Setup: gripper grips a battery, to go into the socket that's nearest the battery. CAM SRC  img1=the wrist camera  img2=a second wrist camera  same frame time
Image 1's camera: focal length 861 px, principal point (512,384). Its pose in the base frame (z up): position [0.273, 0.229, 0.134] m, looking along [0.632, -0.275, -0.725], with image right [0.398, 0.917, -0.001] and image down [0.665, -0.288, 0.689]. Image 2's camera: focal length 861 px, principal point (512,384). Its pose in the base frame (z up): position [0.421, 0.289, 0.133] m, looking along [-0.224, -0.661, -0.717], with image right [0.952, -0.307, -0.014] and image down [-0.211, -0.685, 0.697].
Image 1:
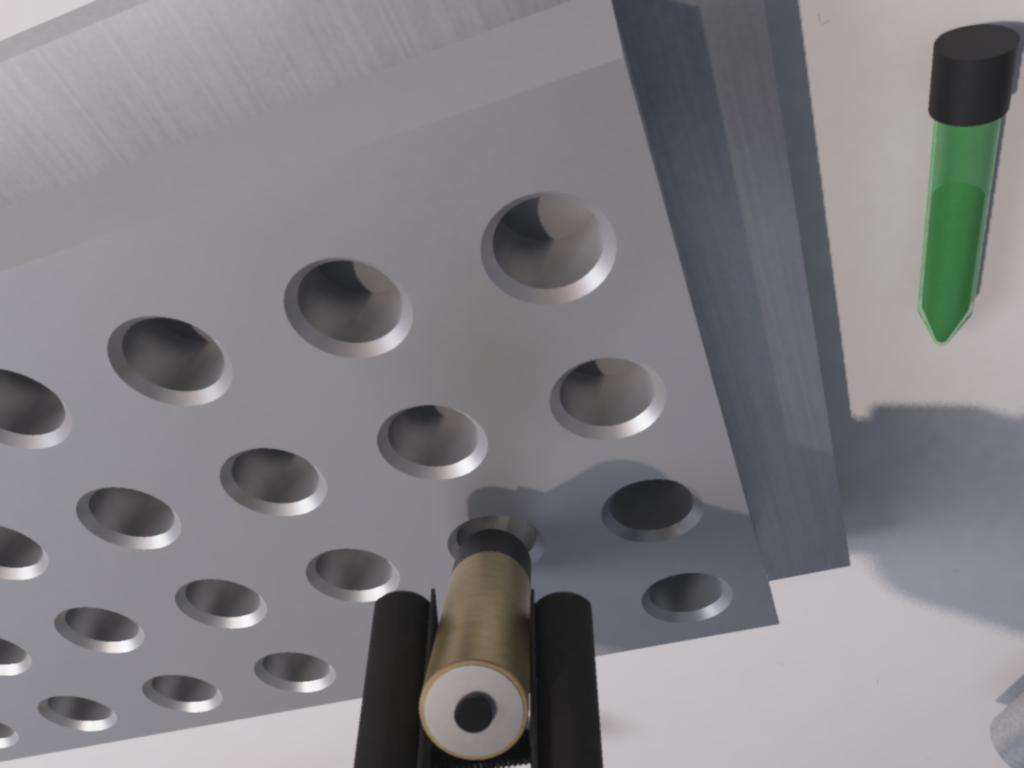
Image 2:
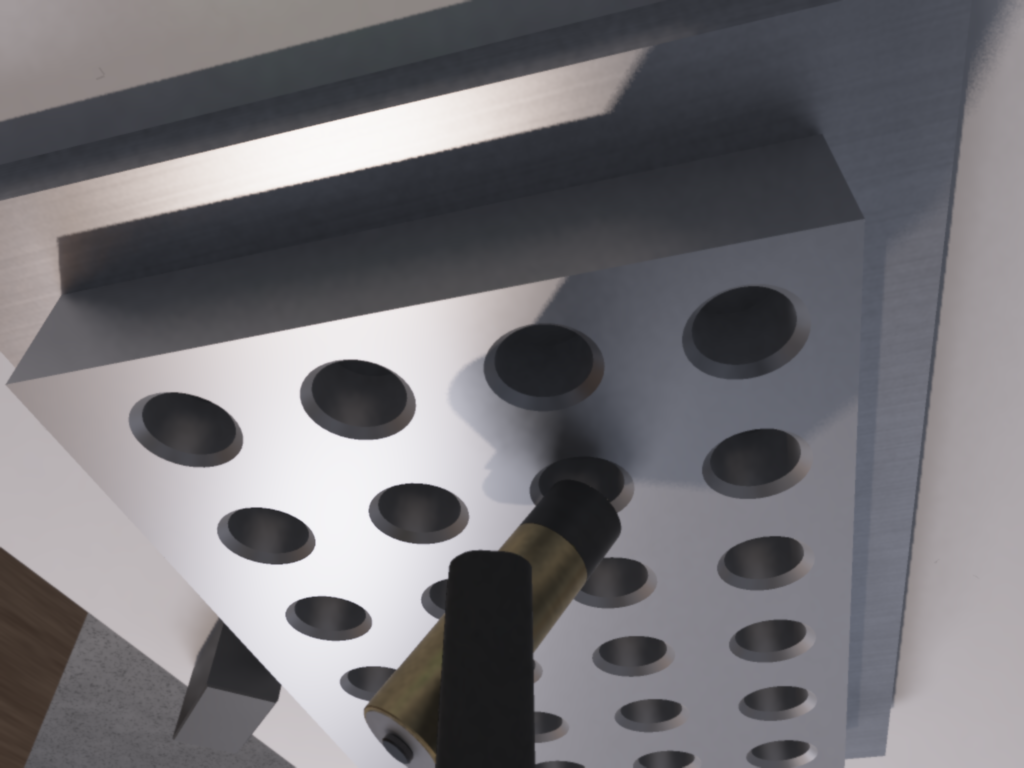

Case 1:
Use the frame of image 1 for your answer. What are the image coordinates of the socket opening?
(496,545)

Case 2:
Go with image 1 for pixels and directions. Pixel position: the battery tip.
(493,564)

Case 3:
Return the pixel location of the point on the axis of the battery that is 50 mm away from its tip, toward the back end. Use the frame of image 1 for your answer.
(473,711)

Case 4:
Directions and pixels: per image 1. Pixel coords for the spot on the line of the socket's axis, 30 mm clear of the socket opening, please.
(493,696)

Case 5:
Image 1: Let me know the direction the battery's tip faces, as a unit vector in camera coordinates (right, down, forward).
[0.03, -0.17, 0.98]

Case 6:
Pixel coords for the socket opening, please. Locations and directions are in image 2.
(581,491)

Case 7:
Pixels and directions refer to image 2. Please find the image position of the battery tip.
(586,510)

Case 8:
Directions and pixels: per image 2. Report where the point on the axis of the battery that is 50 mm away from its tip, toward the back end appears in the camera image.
(400,744)

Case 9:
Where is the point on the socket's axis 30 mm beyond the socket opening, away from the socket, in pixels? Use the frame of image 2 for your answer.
(590,647)

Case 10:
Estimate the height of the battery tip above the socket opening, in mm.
3.8 mm

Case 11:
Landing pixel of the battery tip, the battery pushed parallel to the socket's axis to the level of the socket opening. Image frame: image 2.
(585,493)

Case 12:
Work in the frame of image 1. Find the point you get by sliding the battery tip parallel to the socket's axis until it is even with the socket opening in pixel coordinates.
(493,547)

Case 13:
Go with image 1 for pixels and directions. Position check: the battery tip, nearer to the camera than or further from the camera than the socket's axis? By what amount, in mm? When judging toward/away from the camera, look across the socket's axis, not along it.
Further, 0.7 mm

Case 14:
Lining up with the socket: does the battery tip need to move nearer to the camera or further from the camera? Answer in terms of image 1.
Nearer

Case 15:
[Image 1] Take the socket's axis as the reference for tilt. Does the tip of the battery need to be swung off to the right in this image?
No.

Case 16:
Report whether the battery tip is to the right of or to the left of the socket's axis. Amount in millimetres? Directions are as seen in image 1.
Left, 0.5 mm

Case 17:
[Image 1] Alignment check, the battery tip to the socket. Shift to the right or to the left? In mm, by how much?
Right, 0.5 mm

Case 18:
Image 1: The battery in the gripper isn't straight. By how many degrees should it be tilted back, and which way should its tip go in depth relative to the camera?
33°, tip toward the camera

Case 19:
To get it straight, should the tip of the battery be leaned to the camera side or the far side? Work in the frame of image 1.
Lean it 33° to the camera side.
